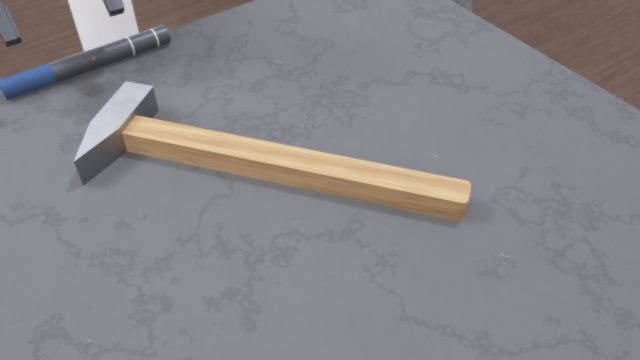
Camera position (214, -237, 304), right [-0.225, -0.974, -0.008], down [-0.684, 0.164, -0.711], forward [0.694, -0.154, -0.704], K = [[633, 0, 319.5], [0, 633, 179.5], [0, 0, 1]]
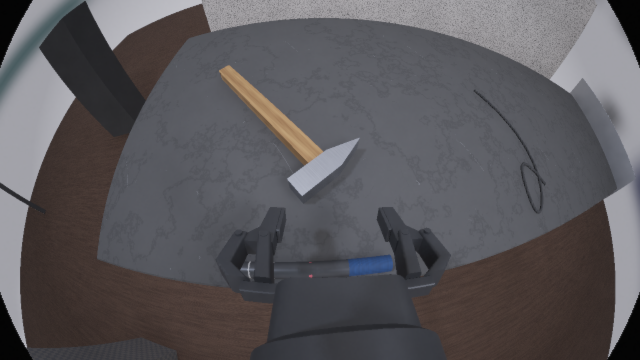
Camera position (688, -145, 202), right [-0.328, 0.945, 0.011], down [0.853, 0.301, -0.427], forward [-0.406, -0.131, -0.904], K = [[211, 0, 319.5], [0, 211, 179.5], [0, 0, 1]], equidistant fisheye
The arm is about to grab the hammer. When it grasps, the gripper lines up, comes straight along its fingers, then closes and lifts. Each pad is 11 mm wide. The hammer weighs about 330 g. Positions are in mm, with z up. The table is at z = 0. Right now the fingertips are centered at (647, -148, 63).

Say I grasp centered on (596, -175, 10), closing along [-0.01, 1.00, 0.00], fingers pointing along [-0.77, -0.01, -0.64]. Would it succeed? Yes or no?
Yes
